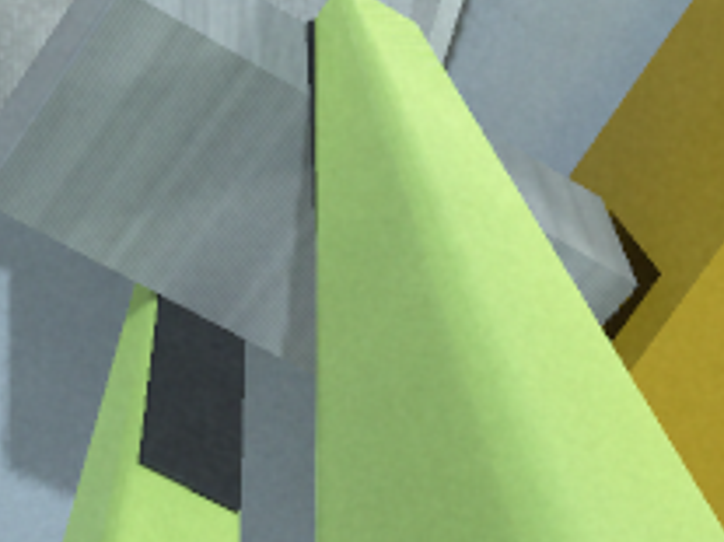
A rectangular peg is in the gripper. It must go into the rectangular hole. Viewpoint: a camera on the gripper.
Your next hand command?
Roll the rectangular peg 9.9 deg anticlockwise, as seen from its rear end. Then slide it straight in.
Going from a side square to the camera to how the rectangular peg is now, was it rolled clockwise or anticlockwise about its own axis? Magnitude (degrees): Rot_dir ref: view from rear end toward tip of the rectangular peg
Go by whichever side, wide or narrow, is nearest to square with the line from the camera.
25.6 deg clockwise
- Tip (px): (547, 330)
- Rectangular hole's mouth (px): (562, 340)
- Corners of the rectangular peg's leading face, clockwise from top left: (603, 208), (637, 288), (488, 456), (468, 367)
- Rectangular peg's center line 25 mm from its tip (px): (366, 230)
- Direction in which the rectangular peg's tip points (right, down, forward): [0.83, 0.49, 0.25]
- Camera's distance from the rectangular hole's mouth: 18.9 cm
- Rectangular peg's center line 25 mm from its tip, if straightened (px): (365, 227)
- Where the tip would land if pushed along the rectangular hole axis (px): (562, 338)
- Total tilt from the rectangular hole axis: 1.6 deg
